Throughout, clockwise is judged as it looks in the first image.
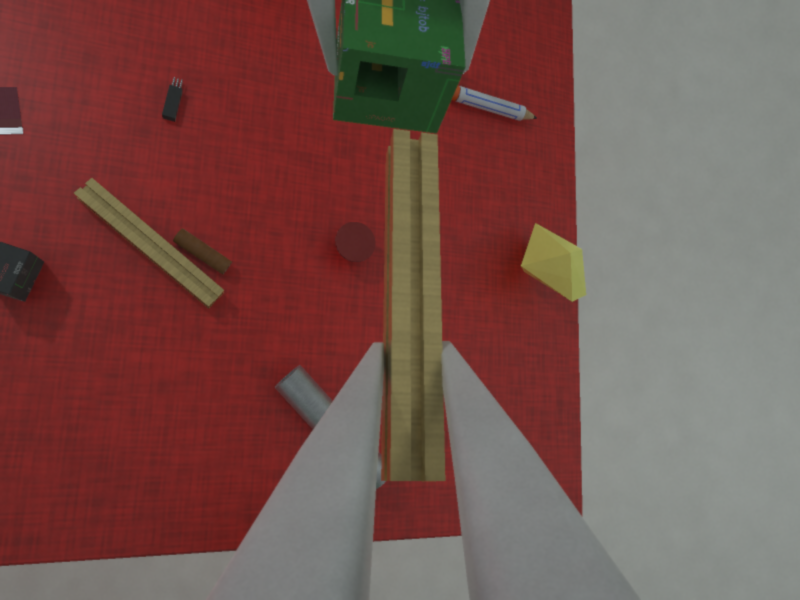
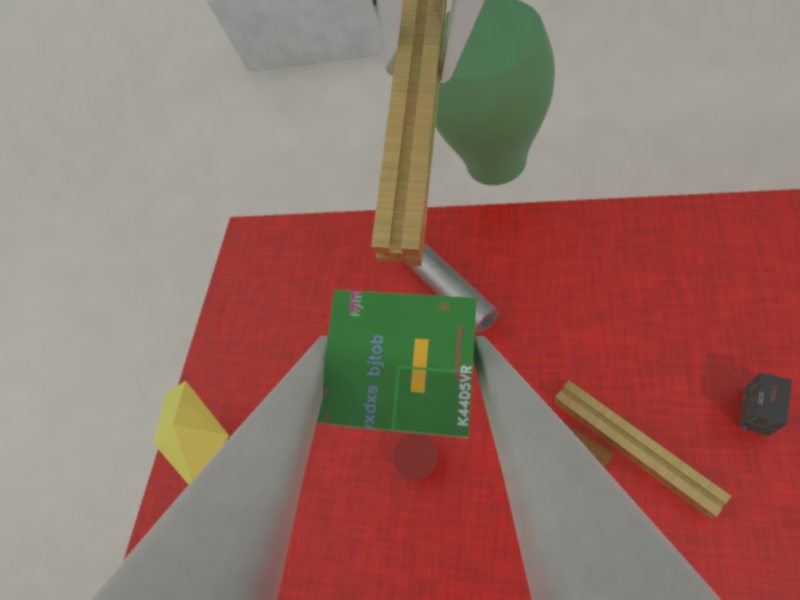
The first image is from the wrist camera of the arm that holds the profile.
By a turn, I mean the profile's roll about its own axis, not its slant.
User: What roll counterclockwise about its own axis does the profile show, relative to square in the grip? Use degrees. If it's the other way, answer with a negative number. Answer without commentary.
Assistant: -13

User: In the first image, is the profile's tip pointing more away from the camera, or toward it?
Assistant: Away

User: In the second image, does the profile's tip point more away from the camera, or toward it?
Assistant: Toward
